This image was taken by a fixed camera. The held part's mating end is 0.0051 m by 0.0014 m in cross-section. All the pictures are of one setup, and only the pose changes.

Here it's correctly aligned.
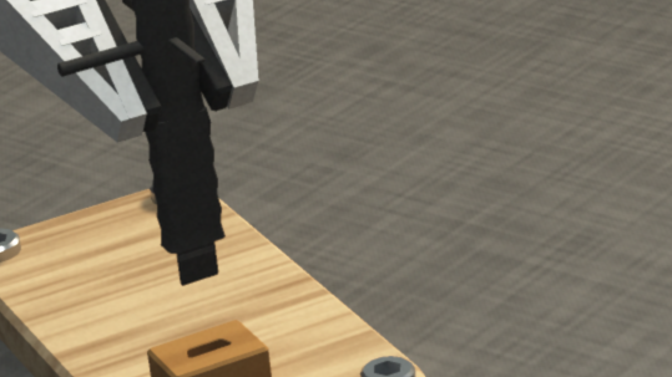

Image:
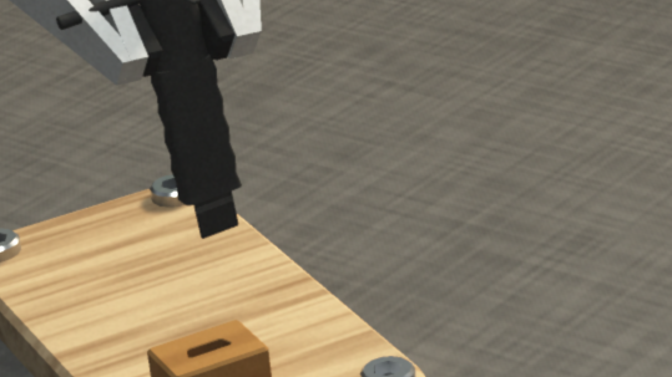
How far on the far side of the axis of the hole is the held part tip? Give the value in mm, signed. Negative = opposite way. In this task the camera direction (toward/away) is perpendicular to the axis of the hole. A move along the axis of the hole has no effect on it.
1
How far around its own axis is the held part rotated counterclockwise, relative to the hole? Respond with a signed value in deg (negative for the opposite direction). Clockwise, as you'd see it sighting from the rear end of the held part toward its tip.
0
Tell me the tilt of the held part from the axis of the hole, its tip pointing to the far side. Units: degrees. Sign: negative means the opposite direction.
-3
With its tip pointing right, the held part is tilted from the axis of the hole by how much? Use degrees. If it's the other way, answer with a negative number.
5
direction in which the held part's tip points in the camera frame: [0.18, 0.89, 0.43]

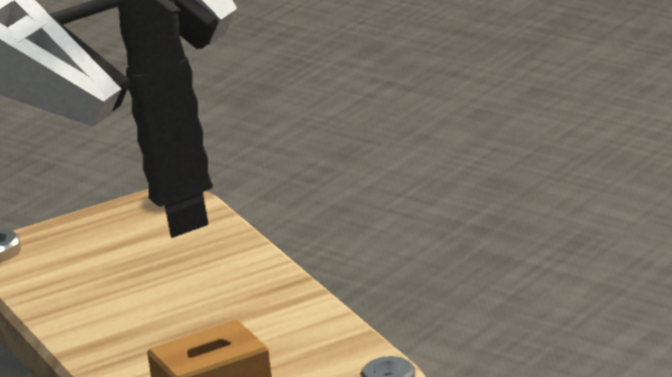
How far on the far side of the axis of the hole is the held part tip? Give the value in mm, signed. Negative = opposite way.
1
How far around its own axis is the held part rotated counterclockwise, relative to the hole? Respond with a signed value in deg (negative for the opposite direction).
-1
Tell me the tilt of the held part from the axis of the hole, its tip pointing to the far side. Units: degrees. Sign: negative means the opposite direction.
1
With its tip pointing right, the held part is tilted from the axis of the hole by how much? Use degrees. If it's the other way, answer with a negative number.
3
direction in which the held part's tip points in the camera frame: [0.13, 0.86, 0.49]

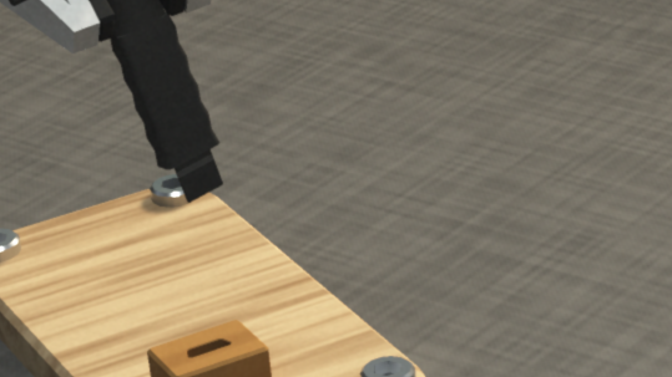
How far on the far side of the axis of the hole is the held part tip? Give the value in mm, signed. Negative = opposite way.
-1
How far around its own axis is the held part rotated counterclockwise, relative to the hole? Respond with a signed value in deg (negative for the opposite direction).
5
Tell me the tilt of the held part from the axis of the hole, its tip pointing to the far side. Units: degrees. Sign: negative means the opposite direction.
-6
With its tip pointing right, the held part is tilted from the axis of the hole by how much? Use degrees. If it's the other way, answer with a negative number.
13
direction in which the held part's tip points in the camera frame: [0.32, 0.87, 0.38]

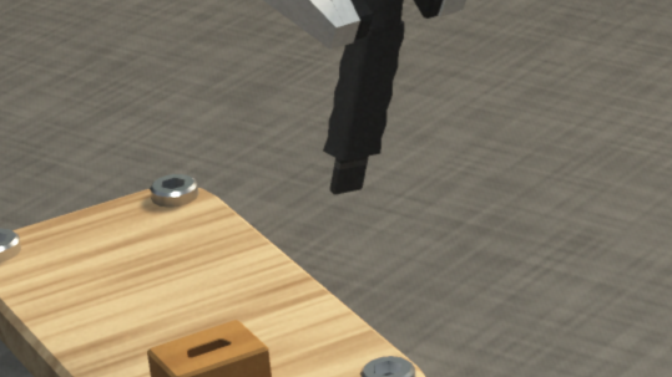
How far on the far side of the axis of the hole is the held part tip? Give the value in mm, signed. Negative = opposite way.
10
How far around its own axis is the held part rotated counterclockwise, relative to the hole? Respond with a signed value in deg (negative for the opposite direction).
18
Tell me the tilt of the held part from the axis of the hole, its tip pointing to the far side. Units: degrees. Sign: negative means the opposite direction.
-4
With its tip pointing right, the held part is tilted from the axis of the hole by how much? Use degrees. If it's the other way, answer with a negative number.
-16
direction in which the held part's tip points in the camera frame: [-0.18, 0.91, 0.38]

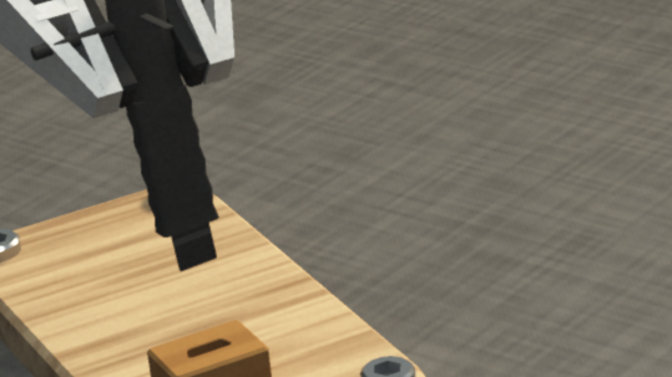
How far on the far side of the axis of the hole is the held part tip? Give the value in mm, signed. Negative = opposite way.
0
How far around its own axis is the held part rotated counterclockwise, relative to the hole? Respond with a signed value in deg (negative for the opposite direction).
1
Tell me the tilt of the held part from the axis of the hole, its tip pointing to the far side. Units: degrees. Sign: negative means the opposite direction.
-6
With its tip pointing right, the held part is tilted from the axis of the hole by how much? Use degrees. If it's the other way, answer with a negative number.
5
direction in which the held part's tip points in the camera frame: [0.19, 0.90, 0.38]
